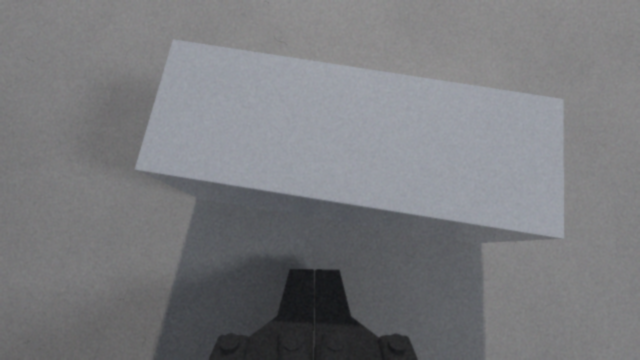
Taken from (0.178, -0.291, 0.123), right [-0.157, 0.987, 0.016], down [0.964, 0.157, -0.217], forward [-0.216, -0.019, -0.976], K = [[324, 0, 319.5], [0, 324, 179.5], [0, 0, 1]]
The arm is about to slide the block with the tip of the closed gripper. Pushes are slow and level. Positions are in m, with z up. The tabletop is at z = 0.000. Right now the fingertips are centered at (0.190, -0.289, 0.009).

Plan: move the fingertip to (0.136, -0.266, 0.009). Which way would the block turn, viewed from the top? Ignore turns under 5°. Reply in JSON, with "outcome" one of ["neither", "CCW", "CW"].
{"outcome": "CCW"}

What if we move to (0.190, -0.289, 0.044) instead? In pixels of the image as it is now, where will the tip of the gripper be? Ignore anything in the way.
(314, 304)

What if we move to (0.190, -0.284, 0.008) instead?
(329, 290)

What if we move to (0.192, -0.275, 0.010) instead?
(355, 301)
